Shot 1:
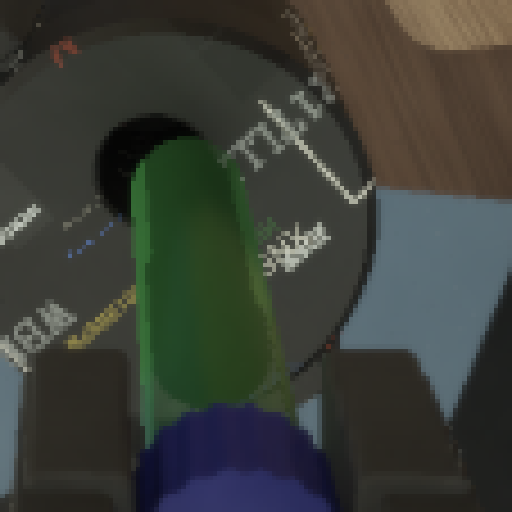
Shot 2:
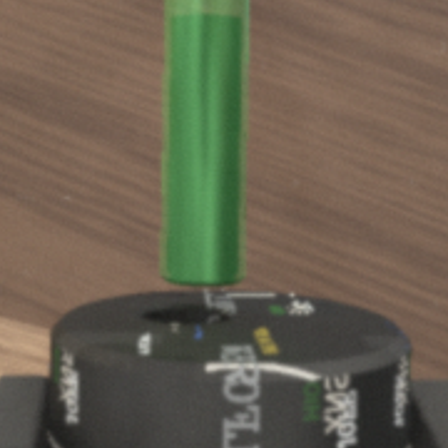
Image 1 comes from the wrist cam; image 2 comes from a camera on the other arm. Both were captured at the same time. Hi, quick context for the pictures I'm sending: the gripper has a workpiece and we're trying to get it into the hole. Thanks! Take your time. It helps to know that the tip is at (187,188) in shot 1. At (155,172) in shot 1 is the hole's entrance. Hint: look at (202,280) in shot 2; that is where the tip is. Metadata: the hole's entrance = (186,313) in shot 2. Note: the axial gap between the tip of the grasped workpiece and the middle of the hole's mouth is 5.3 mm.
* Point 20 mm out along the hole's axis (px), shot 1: (160,231)
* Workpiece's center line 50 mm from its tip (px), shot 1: (213,370)
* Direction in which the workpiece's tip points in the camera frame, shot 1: [0.01, -0.23, 0.97]
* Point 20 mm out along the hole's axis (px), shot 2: (188,199)
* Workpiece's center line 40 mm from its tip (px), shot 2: (206,55)
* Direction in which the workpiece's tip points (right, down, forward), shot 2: [-0.02, 1.00, 0.00]
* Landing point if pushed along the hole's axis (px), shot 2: (202,310)
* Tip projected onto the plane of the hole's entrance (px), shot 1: (185,174)

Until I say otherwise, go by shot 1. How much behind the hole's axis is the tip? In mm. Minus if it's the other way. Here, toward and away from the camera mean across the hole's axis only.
0.7
